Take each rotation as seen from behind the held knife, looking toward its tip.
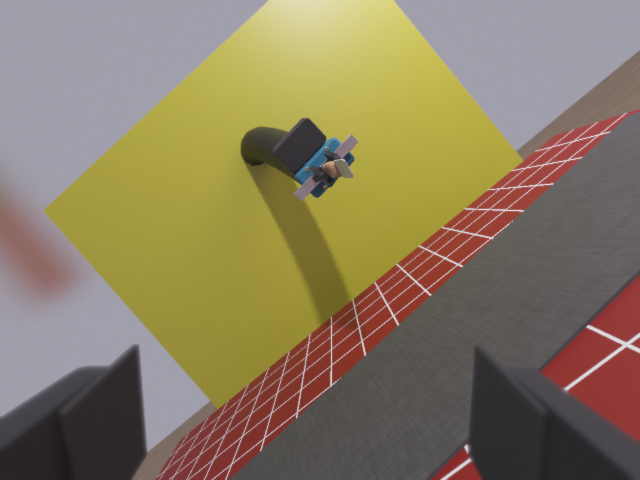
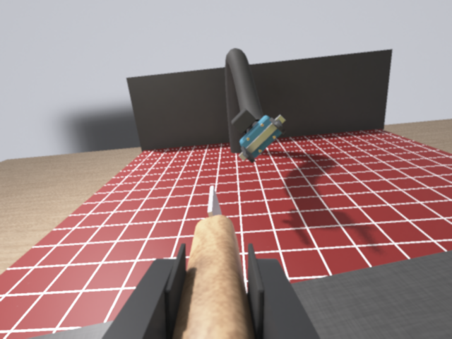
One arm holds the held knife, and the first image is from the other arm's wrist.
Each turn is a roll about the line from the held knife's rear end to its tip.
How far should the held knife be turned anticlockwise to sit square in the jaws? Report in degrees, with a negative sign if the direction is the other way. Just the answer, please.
-15.3

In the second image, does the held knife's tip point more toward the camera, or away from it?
Away

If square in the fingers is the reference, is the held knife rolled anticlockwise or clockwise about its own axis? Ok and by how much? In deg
15.3° anticlockwise
